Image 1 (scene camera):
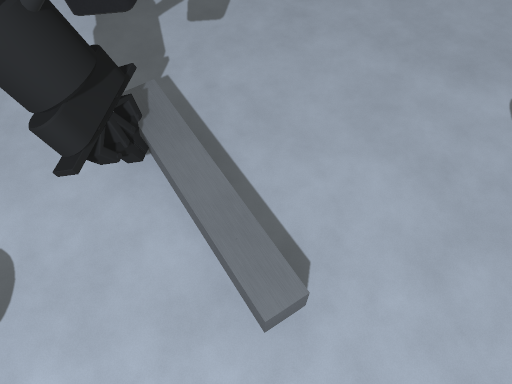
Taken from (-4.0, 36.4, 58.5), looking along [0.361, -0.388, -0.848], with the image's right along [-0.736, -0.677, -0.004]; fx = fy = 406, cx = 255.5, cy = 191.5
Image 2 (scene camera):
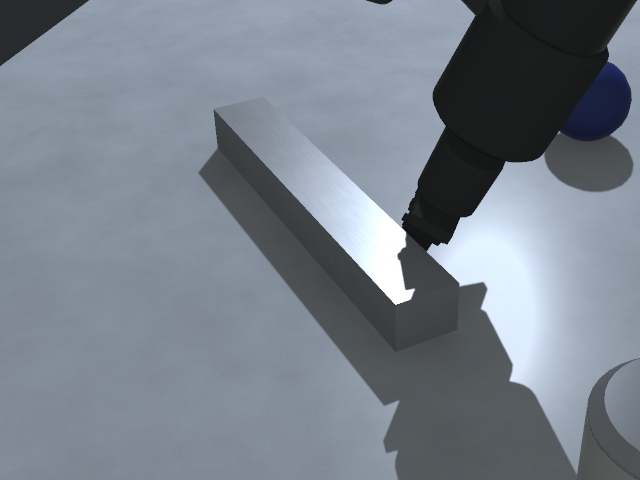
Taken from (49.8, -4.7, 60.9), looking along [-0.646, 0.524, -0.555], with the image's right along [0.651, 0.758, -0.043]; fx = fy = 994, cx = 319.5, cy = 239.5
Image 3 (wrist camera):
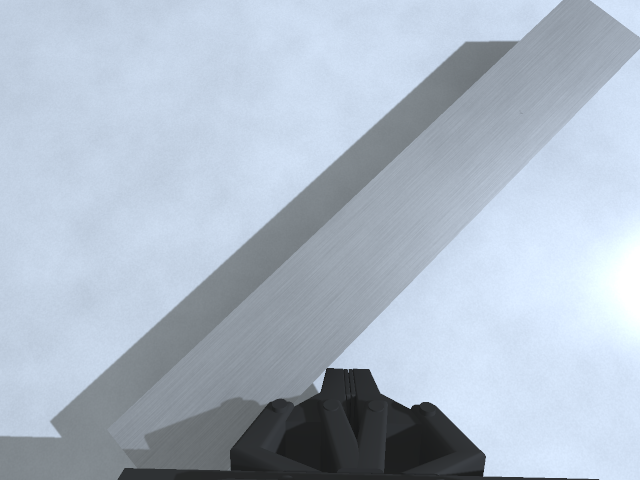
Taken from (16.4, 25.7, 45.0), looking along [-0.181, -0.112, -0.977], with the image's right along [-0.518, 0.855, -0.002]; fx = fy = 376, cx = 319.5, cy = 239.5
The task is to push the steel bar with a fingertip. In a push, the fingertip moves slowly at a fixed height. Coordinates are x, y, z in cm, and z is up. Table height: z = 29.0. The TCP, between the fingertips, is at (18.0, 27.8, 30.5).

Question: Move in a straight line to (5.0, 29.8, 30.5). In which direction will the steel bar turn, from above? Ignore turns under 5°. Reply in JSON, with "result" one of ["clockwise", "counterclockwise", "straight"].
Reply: {"result": "straight"}

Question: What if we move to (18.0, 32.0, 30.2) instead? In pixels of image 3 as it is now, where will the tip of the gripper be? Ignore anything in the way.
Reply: (450, 455)

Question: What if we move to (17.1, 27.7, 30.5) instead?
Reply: (357, 368)
